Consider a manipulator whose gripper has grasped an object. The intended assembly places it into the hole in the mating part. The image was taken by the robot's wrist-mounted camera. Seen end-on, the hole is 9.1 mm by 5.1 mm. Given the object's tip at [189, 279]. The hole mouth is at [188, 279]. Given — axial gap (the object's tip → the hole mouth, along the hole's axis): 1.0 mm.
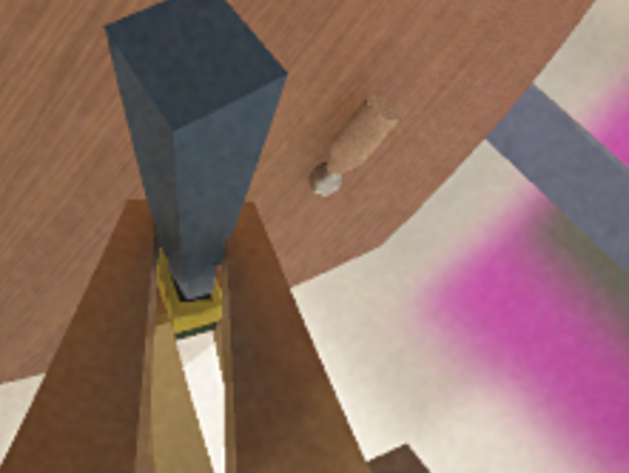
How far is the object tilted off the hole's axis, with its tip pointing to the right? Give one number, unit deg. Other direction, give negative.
1
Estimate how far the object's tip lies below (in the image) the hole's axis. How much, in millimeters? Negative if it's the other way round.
0.2
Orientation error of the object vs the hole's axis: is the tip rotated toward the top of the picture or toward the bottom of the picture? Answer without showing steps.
Down
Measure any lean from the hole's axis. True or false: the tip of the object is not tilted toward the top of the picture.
True
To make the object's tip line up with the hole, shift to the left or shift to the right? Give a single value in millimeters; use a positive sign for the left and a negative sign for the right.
0.1
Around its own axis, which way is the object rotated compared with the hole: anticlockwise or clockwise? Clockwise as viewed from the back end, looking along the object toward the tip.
Anticlockwise
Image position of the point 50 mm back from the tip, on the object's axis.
[192, 127]
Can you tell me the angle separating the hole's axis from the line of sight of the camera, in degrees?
14 deg
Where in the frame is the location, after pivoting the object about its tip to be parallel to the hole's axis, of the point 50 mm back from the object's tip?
[205, 157]
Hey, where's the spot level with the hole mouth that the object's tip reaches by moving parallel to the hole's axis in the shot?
[189, 280]
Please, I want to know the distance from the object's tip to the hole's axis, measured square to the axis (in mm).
0.3 mm
